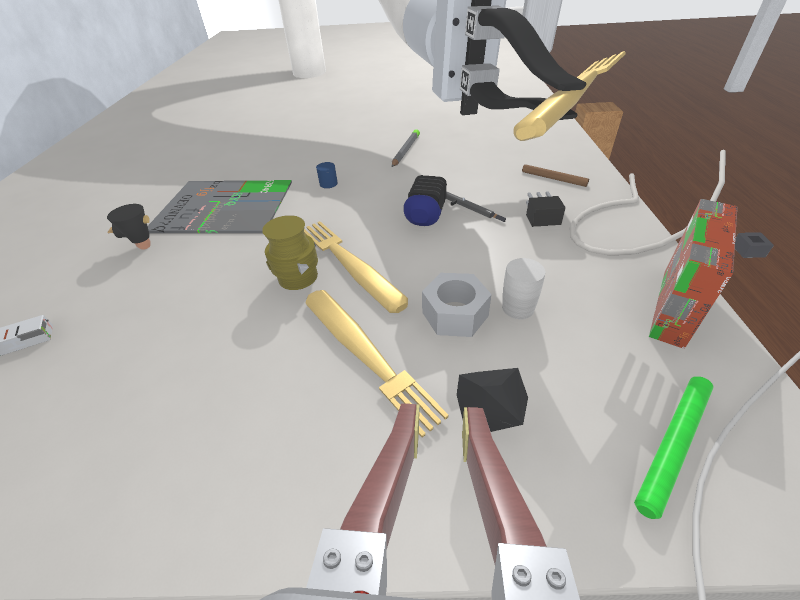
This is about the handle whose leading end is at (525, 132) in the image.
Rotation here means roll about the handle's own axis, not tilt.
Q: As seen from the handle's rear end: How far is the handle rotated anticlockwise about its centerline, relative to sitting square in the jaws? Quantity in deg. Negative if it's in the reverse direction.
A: -28.9
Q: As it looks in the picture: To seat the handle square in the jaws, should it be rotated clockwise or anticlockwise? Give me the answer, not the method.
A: clockwise
